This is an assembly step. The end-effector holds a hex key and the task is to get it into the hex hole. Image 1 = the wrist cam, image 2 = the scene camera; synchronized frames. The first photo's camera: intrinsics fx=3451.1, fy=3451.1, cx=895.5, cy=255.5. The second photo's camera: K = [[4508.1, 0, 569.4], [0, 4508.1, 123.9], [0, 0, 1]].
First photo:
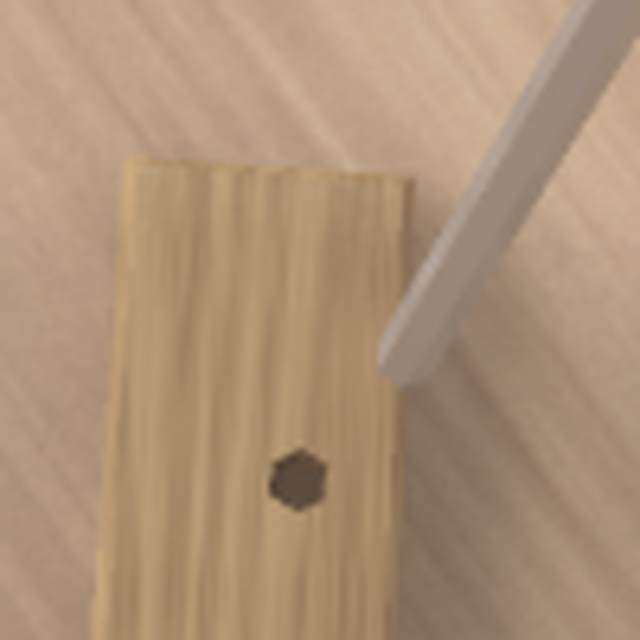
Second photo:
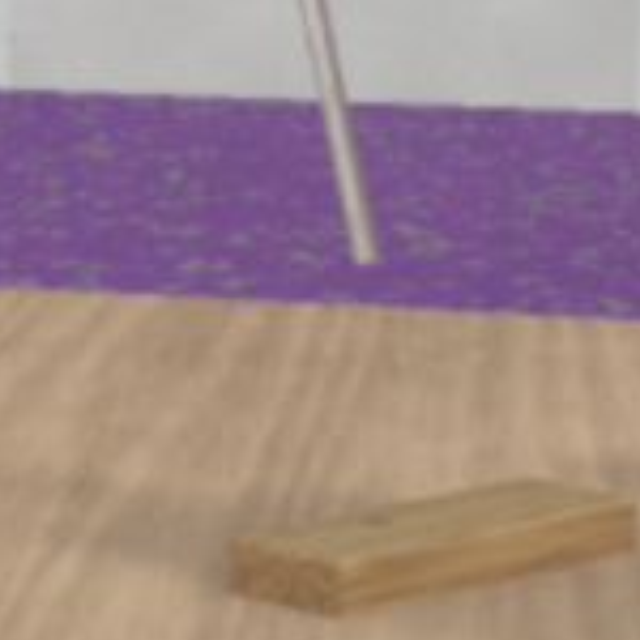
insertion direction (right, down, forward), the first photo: [-0.23, 0.26, 0.94]
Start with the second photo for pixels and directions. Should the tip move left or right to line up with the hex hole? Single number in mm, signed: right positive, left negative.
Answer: 3
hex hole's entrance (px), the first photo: (299, 480)
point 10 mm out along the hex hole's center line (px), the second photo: (380, 449)
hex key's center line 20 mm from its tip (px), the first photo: (494, 207)
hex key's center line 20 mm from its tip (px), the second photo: (337, 117)
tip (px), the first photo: (402, 363)
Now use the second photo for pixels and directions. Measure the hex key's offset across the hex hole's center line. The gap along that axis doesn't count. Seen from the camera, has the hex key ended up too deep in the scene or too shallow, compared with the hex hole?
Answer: Too deep
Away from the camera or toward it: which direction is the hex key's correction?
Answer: Toward the camera.
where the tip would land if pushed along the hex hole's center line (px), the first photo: (354, 481)
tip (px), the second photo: (367, 261)
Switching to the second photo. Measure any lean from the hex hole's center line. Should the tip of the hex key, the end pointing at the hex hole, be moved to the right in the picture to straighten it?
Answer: No
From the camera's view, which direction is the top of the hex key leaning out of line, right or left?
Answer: Left
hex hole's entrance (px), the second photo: (377, 522)
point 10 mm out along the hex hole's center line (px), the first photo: (309, 450)
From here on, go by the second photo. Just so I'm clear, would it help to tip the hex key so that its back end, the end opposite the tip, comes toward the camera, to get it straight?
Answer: No
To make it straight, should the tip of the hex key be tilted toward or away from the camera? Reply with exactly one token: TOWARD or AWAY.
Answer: TOWARD
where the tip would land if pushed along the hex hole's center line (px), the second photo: (355, 518)
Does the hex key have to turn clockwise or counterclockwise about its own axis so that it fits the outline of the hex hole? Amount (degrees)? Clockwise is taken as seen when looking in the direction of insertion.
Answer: Unclear from this view: somewhere between 6° clockwise and 22° counterclockwise. I'd look again from closer, or from another side.
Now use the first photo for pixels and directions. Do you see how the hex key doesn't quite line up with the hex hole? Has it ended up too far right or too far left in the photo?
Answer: It's ended up too far right.
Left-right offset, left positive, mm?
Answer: -4 mm
